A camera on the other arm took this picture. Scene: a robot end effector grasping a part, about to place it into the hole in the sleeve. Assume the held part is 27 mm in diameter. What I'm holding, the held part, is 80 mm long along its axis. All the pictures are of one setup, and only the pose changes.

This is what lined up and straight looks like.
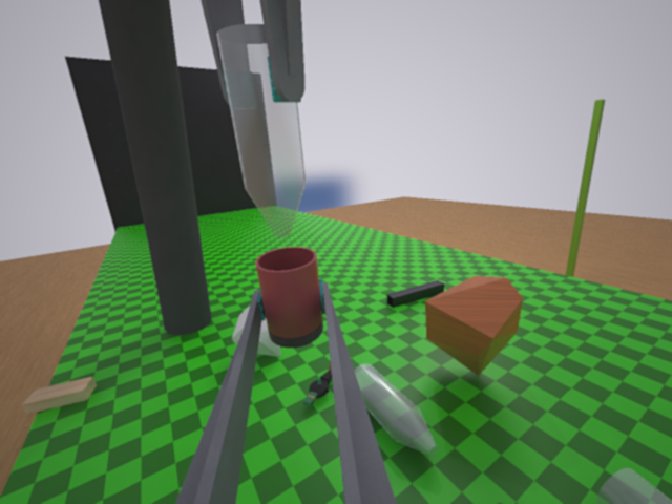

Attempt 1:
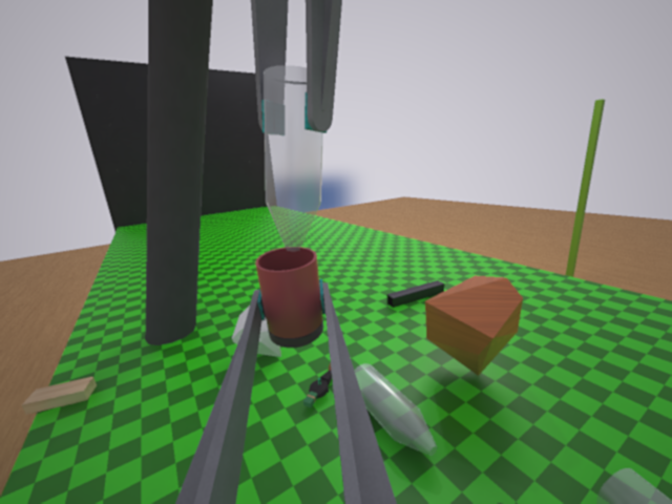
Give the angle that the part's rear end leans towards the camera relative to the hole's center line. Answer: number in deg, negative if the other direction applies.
-7

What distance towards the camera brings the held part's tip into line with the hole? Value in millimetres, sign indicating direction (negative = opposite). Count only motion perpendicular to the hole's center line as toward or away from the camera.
+6.1

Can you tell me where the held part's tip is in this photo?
(293, 249)

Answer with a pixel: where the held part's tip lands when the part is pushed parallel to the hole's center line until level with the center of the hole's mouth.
(293, 252)

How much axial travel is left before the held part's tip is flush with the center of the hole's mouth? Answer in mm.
1.6 mm

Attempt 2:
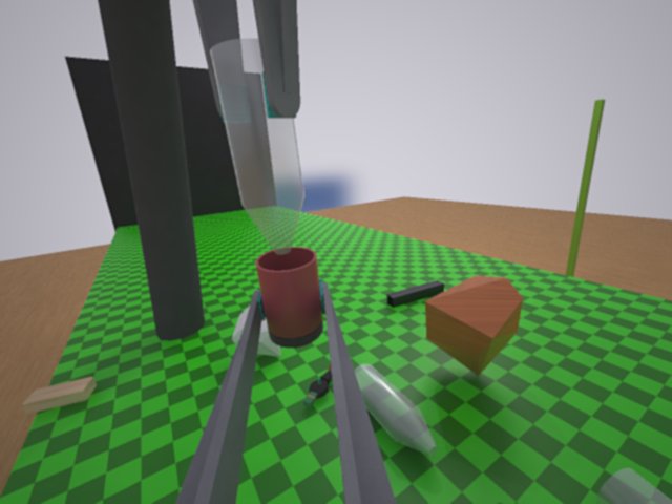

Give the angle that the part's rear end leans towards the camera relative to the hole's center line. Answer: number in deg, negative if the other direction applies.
-5

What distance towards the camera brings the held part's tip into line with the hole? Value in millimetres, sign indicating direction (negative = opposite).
-8.4

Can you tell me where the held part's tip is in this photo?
(283, 252)

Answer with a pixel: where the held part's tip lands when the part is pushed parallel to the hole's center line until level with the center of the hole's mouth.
(285, 265)

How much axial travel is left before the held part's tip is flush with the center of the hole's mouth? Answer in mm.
6.8 mm

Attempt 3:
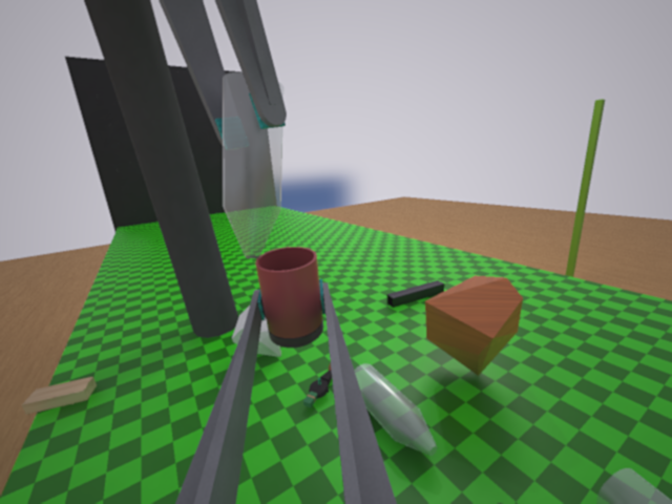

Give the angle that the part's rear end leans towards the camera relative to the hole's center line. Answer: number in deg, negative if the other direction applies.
-12

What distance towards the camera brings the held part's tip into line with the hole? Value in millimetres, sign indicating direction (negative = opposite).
+5.8

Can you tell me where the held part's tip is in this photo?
(252, 257)

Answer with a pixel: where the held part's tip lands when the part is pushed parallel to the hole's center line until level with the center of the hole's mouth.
(252, 259)

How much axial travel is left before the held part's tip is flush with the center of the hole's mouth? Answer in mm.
1.0 mm

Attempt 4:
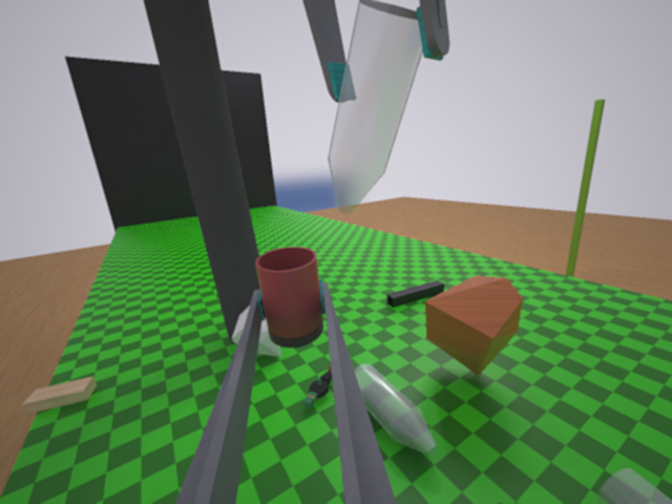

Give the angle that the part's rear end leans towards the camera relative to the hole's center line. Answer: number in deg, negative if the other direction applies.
+13

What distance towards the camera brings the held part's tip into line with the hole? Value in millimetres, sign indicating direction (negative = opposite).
+8.1

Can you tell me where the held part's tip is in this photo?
(344, 210)

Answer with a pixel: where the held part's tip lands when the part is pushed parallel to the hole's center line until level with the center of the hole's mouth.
(346, 246)

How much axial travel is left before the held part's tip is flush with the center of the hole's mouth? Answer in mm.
19.3 mm

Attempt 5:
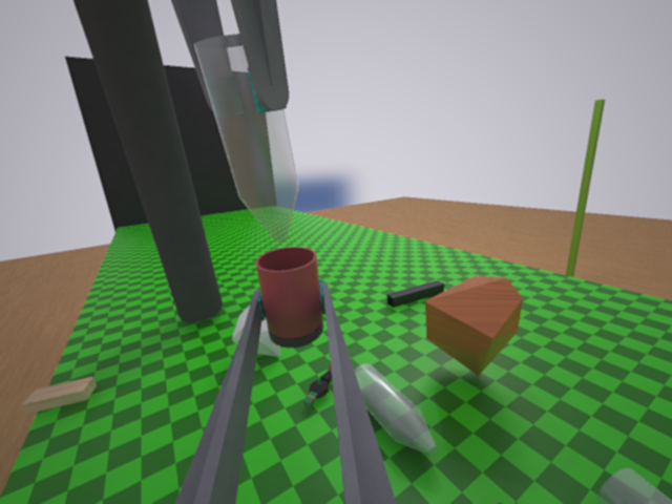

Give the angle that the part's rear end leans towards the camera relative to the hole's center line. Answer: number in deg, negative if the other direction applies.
+5

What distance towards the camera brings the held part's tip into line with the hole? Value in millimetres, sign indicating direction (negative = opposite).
+2.6

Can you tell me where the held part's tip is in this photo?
(281, 238)

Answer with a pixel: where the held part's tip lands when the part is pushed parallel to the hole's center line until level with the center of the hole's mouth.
(283, 256)

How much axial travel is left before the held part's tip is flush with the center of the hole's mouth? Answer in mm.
9.8 mm
